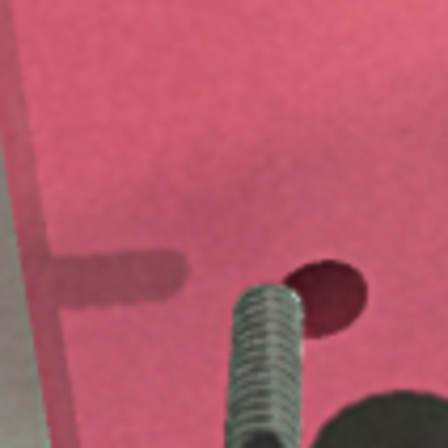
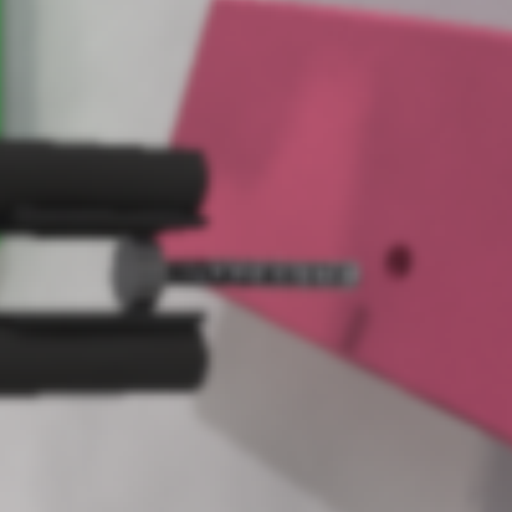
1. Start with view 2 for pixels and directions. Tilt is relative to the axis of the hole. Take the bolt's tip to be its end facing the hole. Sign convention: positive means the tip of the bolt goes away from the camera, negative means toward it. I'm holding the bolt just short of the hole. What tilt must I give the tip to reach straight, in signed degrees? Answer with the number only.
7.7

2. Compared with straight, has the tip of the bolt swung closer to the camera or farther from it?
closer

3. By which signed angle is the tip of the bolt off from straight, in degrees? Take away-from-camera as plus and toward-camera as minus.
-7.7°

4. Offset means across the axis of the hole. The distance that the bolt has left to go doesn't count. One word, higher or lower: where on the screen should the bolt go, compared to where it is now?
higher

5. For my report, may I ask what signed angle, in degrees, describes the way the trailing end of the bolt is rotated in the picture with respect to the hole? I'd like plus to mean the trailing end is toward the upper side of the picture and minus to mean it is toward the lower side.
-9.9°

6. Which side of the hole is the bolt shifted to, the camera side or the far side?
The far side, 2.9 mm.
